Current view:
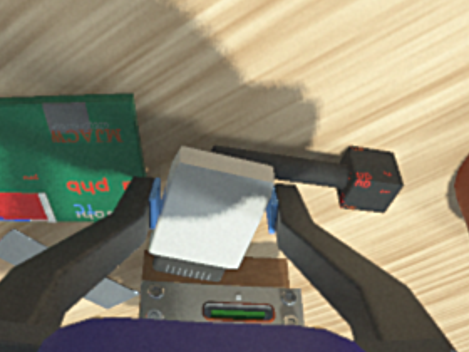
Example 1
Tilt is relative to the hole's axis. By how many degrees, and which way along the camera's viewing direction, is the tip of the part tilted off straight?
10.3° toward the camera
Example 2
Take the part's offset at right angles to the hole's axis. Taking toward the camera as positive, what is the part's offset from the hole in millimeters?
-4.8 mm
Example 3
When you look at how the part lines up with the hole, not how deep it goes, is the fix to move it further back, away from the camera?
No
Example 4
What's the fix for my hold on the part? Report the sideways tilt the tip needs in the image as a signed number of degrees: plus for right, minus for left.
7.5°
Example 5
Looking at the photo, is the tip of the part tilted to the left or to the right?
To the left.
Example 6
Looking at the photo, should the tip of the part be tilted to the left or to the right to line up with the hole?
To the right.
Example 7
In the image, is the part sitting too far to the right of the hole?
No
